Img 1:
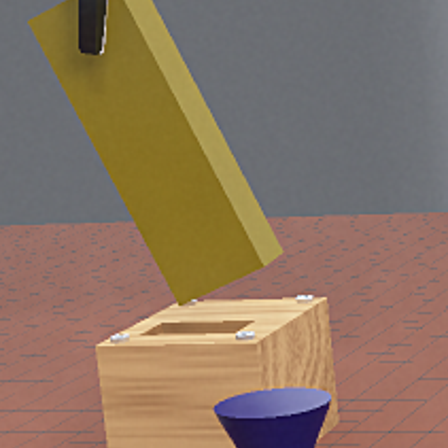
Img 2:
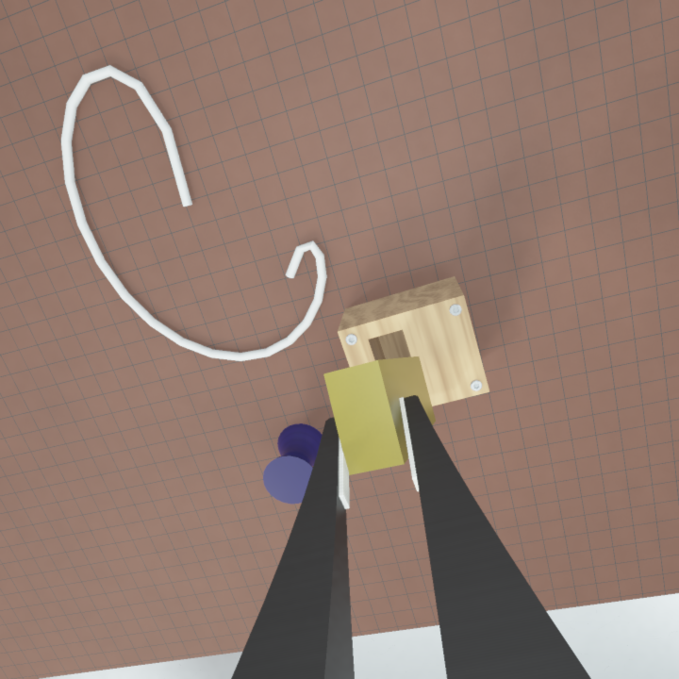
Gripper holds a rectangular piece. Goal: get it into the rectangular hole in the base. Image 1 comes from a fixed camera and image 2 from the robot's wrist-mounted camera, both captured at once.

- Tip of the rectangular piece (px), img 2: [409, 392]
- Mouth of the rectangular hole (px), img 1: [197, 327]
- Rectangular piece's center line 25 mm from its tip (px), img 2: [401, 397]
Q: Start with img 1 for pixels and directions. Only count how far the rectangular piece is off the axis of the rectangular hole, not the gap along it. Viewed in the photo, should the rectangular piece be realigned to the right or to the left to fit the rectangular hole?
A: Left
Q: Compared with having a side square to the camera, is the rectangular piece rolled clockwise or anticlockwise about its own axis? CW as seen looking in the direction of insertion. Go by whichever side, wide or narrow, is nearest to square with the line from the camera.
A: Clockwise
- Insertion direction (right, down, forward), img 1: [0.08, 0.98, 0.19]
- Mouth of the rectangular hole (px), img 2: [394, 363]
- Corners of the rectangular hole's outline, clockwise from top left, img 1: [138, 335], [162, 322], [256, 320], [235, 333]
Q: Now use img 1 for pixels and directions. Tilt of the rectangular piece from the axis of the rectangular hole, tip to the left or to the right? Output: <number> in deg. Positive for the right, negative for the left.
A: +22
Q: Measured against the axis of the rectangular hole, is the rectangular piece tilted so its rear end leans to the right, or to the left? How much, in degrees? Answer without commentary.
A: 22 deg left
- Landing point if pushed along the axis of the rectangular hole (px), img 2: [408, 380]
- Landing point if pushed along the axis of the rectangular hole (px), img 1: [236, 323]
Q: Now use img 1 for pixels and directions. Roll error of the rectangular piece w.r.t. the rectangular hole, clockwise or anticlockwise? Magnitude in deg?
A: 0 deg
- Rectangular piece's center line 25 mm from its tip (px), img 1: [193, 206]
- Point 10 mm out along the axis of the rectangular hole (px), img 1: [194, 295]
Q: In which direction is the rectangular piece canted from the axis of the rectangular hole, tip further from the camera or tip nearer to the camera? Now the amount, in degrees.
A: 5 deg nearer
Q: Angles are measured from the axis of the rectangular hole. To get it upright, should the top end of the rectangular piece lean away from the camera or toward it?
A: toward
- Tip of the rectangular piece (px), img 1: [231, 279]
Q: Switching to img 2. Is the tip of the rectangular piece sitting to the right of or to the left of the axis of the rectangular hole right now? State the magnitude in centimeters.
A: 0.68 cm right
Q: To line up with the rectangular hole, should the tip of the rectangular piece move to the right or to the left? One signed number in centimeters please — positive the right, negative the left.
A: -0.68
